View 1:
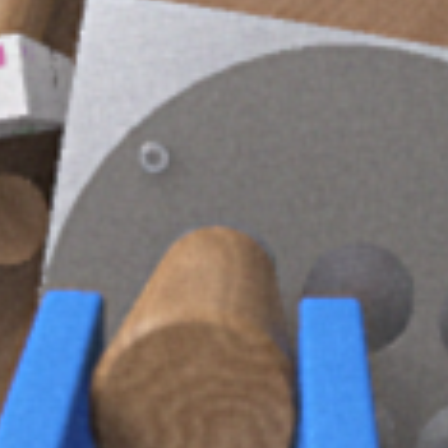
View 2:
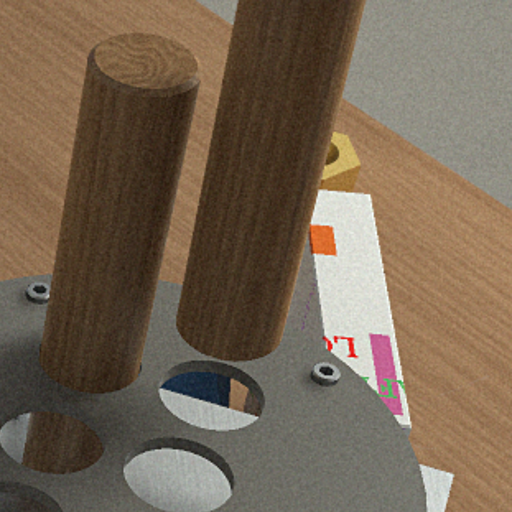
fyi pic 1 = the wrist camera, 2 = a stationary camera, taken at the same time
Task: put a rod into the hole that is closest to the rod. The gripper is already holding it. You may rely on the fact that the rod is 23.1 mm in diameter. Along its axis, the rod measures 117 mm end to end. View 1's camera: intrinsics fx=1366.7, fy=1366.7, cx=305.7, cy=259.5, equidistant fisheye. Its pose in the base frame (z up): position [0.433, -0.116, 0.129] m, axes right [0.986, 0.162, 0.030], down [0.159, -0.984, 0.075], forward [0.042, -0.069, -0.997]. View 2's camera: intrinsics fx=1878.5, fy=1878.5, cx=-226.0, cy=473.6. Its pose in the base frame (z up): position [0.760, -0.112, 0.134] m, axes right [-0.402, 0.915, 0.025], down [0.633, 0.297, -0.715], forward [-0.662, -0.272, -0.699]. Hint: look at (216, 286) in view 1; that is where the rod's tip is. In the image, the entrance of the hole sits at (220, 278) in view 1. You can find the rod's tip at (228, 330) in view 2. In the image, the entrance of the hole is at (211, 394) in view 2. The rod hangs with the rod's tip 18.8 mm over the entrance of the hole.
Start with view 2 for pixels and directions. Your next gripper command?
It's lined up and straight, so push it straight in.
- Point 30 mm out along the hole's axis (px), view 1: (215, 292)
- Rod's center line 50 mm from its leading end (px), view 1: (210, 324)
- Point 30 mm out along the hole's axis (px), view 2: (237, 290)
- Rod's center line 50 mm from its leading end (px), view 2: (270, 140)
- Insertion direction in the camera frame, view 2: [-0.02, 0.71, 0.70]
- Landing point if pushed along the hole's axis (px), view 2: (212, 394)
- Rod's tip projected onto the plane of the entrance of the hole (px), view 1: (220, 278)
